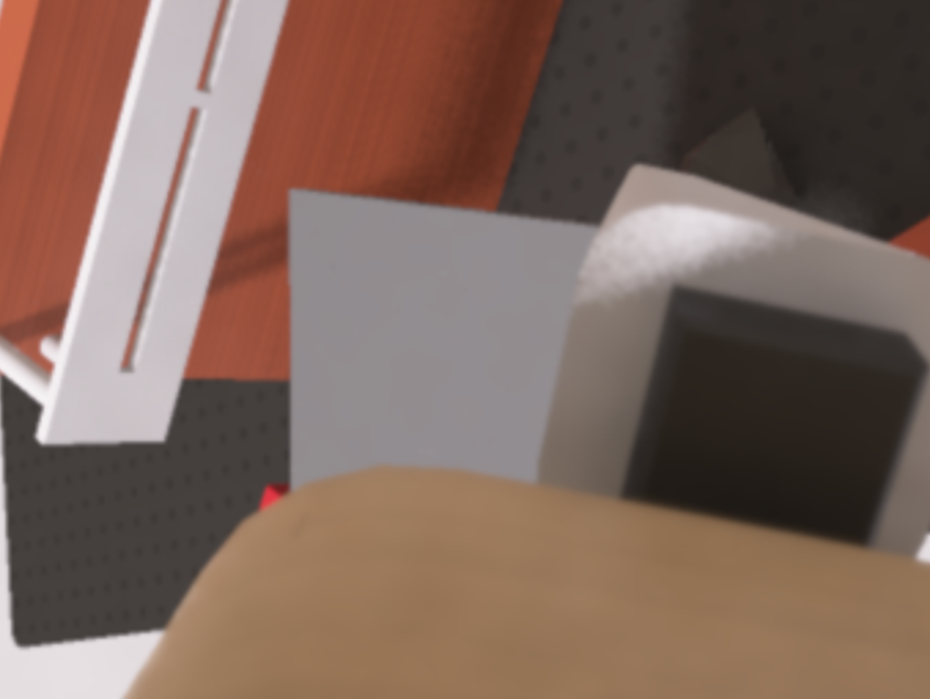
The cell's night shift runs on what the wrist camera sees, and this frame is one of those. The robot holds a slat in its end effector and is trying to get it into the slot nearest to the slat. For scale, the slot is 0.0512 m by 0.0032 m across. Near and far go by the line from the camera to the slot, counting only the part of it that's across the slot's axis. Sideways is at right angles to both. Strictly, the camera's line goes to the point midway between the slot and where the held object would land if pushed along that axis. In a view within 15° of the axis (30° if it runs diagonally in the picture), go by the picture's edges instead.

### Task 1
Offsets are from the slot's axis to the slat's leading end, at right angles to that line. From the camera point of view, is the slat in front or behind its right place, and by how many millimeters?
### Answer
In front, 0.9 mm
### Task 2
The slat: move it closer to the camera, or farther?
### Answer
Farther
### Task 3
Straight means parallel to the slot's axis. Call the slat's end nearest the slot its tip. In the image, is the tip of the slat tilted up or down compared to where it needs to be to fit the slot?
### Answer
down
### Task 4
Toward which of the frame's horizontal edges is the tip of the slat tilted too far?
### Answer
Toward the bottom edge
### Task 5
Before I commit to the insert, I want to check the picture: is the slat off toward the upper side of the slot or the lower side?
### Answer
It's off toward the lower side in the picture.
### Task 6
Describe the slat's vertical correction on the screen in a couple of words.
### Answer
Move it up
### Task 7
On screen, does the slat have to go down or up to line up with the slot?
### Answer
Up
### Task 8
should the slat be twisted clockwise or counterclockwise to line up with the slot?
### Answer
clockwise
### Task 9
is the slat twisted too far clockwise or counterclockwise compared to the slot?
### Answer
counterclockwise
